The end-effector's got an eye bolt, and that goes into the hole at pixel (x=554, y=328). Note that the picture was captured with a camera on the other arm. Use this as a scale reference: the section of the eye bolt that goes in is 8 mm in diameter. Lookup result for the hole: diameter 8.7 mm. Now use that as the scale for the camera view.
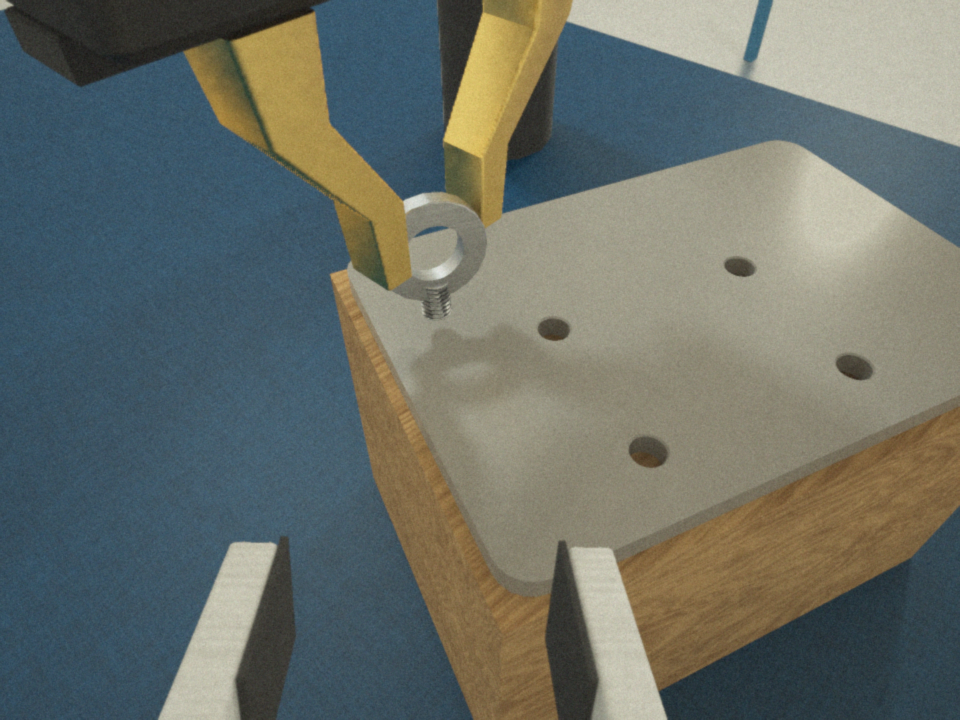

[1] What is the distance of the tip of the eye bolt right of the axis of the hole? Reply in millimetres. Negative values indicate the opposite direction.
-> -30.9
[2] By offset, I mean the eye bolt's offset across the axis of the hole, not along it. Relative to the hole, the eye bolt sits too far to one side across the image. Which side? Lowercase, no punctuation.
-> left
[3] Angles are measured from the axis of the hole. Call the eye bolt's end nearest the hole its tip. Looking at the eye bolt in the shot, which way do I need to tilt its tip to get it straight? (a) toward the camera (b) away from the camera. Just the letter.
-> b
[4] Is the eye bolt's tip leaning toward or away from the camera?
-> It's leaning toward the camera.
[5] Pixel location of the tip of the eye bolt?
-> (436, 311)
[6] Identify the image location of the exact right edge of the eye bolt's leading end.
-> (451, 311)
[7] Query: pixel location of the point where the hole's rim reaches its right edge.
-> (570, 328)
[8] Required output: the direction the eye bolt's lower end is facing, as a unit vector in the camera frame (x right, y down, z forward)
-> [0.02, 0.74, 0.68]
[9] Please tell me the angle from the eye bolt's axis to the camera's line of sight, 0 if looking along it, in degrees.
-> 52°
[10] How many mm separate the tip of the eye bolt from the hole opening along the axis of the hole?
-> 6.0 mm
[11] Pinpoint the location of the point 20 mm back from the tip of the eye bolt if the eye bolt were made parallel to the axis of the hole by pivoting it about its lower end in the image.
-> (432, 249)
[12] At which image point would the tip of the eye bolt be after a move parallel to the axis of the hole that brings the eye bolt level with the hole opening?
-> (437, 328)
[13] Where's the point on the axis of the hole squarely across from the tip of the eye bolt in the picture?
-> (555, 311)
